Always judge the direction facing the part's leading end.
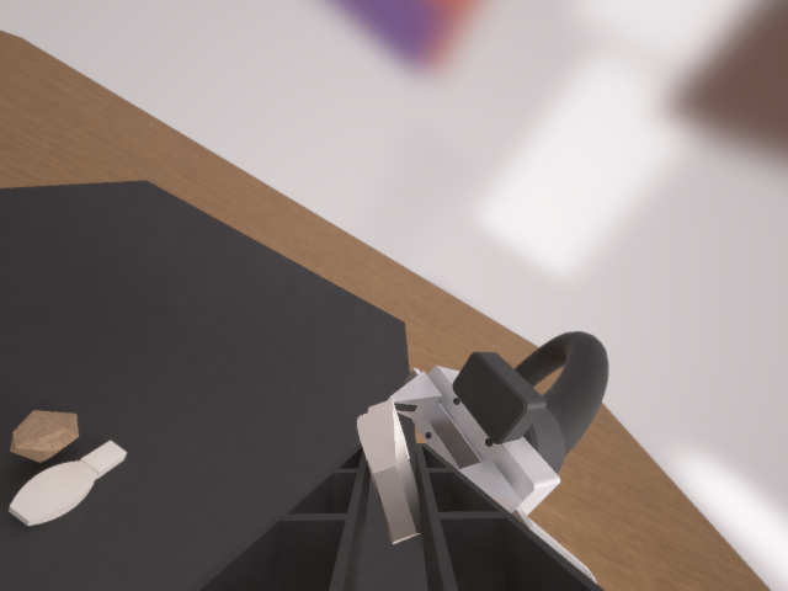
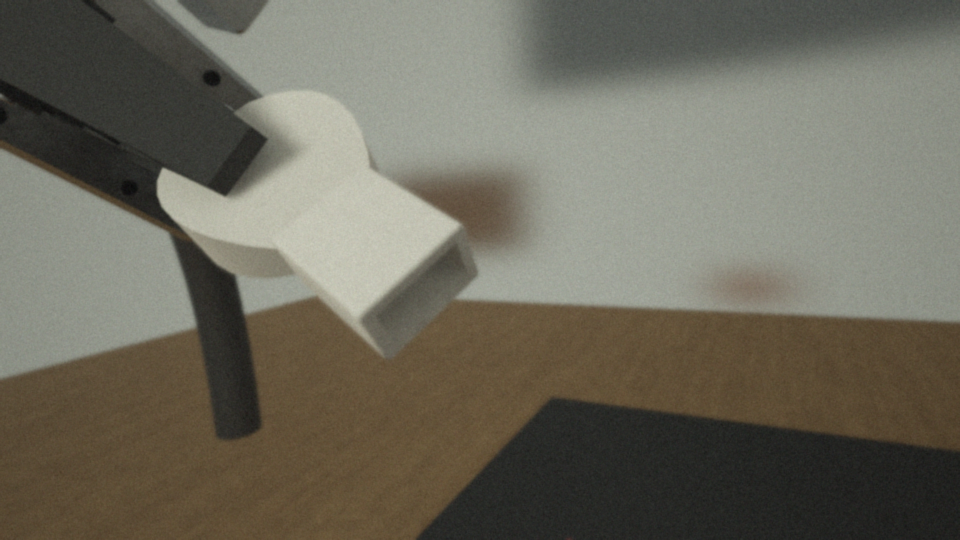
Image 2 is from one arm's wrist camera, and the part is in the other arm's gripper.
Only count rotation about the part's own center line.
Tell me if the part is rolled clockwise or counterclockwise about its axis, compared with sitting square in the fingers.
clockwise
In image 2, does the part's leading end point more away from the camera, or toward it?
toward
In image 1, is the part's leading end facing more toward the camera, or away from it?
away
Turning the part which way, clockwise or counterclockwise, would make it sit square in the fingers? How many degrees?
18° counterclockwise
